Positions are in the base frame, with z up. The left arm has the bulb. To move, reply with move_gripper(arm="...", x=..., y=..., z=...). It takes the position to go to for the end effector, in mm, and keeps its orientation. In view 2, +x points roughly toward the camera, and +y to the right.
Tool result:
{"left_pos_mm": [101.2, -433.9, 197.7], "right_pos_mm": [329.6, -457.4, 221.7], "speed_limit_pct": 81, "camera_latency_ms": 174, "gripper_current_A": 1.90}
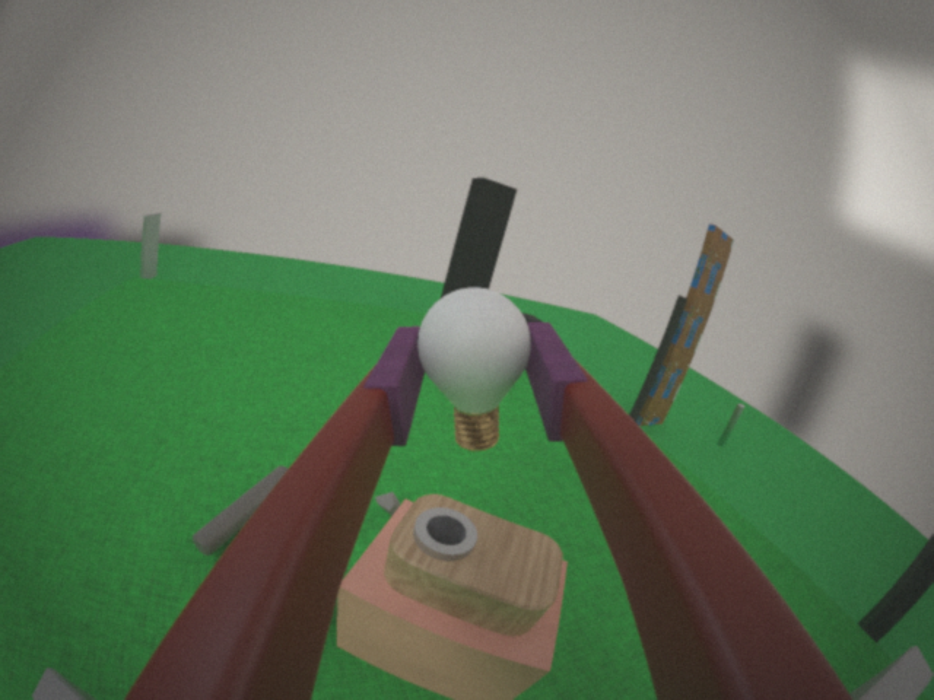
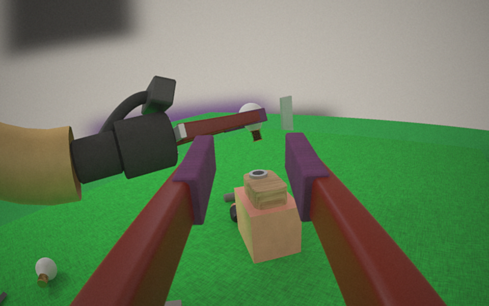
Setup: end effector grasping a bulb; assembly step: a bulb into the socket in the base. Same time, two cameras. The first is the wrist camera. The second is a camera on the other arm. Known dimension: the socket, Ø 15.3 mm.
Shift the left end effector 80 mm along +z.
move_gripper(arm="left", x=101.2, y=-433.9, z=277.7)
